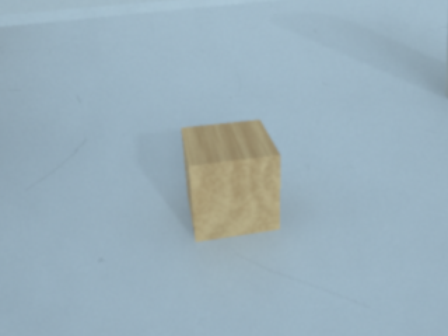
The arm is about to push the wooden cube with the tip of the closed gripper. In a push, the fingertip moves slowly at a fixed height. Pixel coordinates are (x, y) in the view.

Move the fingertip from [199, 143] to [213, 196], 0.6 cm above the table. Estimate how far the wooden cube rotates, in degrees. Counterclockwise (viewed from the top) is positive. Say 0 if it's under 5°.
60
